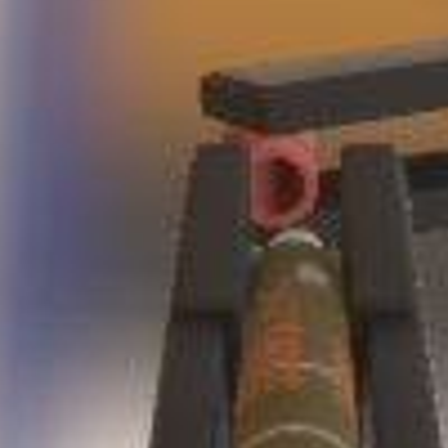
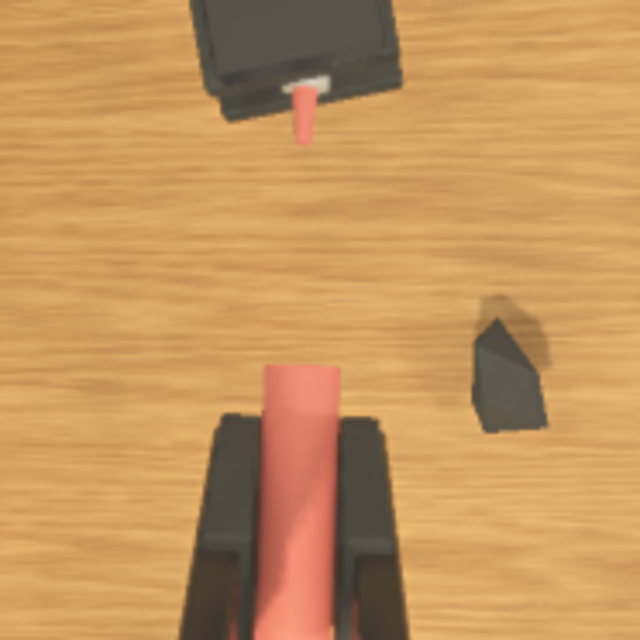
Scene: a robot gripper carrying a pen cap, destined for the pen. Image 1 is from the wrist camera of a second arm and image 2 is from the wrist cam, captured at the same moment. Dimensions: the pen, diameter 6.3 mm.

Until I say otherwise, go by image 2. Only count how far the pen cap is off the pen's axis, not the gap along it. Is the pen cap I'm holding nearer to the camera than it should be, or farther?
It's farther than it should be.
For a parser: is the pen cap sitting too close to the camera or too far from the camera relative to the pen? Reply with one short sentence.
It is too far from the camera.
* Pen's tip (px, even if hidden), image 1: [295, 242]
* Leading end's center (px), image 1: [275, 186]
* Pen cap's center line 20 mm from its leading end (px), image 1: [276, 156]
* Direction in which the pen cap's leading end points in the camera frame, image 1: [0.00, 0.17, -0.99]
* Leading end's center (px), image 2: [302, 366]
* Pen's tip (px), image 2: [303, 144]
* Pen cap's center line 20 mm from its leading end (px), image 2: [297, 529]
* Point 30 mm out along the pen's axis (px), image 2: [297, 389]
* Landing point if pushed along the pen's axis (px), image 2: [307, 148]
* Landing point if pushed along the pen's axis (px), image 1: [272, 239]
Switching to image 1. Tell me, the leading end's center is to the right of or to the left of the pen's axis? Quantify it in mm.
2.3 mm left
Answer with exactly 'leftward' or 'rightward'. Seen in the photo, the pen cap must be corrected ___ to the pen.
rightward
